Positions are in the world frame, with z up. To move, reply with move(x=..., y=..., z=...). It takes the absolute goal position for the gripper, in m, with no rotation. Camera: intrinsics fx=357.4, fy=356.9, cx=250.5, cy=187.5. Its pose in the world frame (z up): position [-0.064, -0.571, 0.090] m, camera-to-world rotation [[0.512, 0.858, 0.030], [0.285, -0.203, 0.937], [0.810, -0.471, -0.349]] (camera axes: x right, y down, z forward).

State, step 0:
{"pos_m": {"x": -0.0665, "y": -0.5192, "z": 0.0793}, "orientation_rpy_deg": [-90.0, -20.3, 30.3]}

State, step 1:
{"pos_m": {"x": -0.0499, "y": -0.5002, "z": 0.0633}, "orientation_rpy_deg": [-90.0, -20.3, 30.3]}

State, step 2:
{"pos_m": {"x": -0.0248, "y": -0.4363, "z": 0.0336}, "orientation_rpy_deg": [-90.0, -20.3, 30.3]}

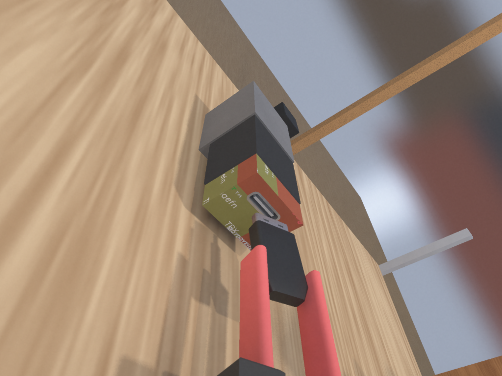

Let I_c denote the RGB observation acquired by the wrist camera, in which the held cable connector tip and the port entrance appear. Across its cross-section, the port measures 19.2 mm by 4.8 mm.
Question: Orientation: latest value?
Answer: [-90.0, -20.3, 30.3]

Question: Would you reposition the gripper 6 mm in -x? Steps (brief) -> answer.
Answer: Now at {"x": -0.0248, "y": -0.4363, "z": 0.0336}
Move by {"x": -0.0060, "y": 0.0000, "z": 0.0000}
x: -0.0248 - 0.0060 = -0.0308
y: -0.4363 + 0.0000 = -0.4363
z: 0.0336 + 0.0000 = 0.0336
=> move(x=-0.0308, y=-0.4363, z=0.0336)

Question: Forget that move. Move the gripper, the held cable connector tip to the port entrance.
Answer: move(x=-0.0313, y=-0.4330, z=0.0334)

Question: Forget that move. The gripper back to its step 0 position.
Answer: move(x=-0.0665, y=-0.5192, z=0.0793)
